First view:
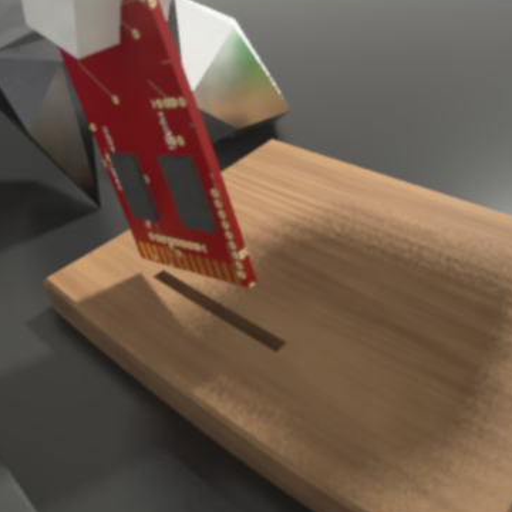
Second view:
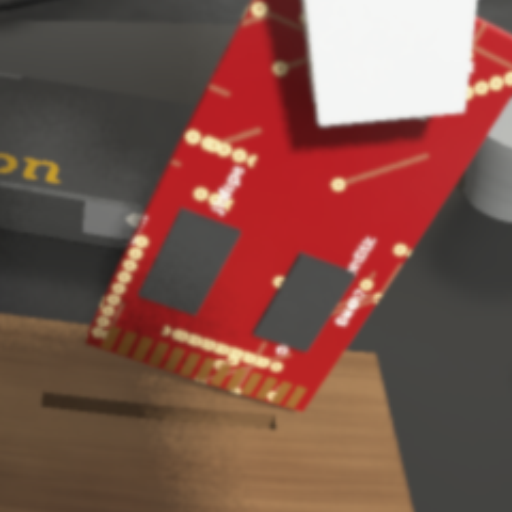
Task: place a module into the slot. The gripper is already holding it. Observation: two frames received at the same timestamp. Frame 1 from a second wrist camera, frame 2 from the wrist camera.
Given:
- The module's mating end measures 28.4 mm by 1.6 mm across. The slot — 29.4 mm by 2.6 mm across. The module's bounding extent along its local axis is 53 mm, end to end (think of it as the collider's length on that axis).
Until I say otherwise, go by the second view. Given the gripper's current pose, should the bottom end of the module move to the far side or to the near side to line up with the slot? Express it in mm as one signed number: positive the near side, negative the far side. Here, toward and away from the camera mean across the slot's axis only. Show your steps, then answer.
The second view: leading end at (196, 377), slot at (159, 412)
The first view: leading end at (193, 270), slot at (214, 307)
Let g be the gap along the axis, d the offset away from the second view's camera, and s the offset to the right in the second view
s ≈ 3.9 mm
In the second view it looks 4.9 mm out along the axis: 0.7 g + 0.72 d - 0.02 s = 4.9
In the first view it looks 6.7 mm out along the axis: 0.73 g - 0.39 d + 0.56 s = 6.7
Solving: g = 6.5 mm, d = 0.6 mm
=> 0.6

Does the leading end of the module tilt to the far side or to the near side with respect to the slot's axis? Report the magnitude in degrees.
near side, 3°

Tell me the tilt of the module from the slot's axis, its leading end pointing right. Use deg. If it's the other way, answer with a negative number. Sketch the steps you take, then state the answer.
Leading end at (196, 377)
30 mm back along its center line: (310, 180)
If it were straight, that would be at (235, 163)
The difference has a component of 78.4 px right
At about 9.66 px/mm, that's 78.4 / 9.66 = 8.1 mm
Its top leans asin(8.1 / 30) = 16° that way, so its leading end points left
=> -16
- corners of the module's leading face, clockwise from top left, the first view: (141, 258), (148, 254), (257, 283), (250, 289)
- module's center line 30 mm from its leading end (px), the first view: (131, 103)
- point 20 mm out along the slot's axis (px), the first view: (203, 211)
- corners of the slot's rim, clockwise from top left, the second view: (42, 391), (274, 414), (276, 429), (40, 406)
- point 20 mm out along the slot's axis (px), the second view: (176, 287)
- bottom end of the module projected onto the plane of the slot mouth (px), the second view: (190, 414)
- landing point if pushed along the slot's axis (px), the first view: (197, 298)

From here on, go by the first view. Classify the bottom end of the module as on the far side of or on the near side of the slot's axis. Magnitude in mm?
far side, 2.9 mm

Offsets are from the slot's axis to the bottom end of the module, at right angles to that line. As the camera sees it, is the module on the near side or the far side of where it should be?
the far side

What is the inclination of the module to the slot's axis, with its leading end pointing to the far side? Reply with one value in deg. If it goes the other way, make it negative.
-12

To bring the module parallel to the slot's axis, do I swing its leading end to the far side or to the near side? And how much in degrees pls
far side, 12°
